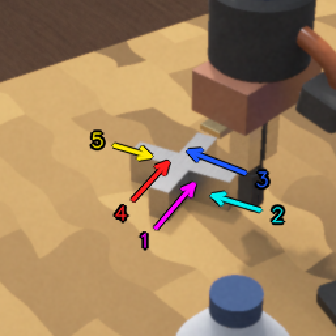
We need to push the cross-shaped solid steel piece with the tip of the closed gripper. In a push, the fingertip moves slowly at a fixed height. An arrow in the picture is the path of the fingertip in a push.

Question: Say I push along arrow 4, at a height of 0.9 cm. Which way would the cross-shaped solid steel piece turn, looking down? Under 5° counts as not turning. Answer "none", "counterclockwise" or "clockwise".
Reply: clockwise
